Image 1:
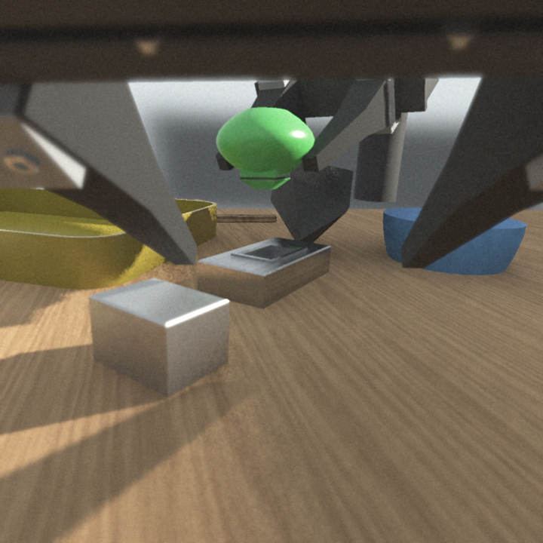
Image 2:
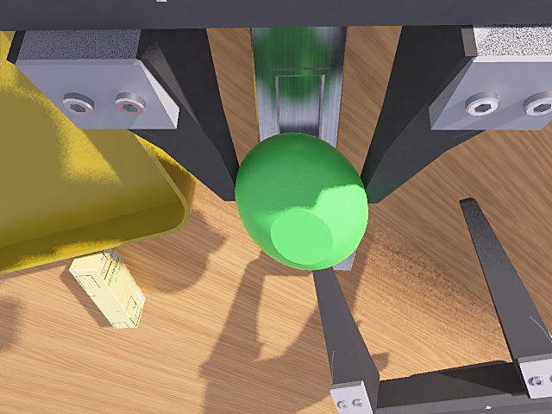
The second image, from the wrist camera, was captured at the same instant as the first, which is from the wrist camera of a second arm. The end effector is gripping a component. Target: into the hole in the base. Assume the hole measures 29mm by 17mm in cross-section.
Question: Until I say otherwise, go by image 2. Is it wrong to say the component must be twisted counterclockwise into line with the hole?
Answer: Yes
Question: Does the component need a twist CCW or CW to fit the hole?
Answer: It needs a 15° twist CW.
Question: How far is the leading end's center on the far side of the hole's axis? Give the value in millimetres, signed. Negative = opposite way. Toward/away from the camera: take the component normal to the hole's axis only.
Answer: 6.5
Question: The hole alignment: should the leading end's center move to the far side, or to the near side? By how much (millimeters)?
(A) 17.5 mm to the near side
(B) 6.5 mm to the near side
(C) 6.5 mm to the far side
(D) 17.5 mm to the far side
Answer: B
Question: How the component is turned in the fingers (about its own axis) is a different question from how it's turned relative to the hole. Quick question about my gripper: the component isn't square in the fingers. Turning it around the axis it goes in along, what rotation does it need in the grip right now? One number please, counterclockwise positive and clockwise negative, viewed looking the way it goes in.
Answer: -15°
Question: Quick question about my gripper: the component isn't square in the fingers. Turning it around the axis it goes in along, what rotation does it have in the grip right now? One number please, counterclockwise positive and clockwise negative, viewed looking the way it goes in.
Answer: 15°
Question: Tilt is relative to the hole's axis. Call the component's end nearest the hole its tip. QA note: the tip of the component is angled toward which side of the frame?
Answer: Right
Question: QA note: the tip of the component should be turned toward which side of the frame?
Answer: Left
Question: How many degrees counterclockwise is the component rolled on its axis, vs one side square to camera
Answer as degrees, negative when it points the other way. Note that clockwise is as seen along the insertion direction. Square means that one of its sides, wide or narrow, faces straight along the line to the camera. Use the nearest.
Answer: 15
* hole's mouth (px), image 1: x=270, y=250
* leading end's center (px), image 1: x=266, y=188
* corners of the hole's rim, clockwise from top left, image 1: x=239, y=253, x=270, y=243, x=299, y=247, x=270, y=258
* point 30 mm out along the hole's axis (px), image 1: x=273, y=188
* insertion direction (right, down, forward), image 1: [-0.05, 0.96, 0.28]
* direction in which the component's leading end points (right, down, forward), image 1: [-0.01, 0.97, 0.25]
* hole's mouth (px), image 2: x=299, y=111
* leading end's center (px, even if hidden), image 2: x=302, y=170
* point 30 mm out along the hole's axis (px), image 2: x=302, y=155
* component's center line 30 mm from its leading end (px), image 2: x=302, y=230
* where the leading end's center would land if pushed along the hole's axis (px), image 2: x=299, y=124
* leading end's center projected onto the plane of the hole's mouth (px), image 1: x=263, y=252
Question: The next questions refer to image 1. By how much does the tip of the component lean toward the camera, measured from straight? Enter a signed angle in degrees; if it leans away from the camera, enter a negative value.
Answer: 2°
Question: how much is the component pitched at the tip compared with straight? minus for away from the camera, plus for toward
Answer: +2°
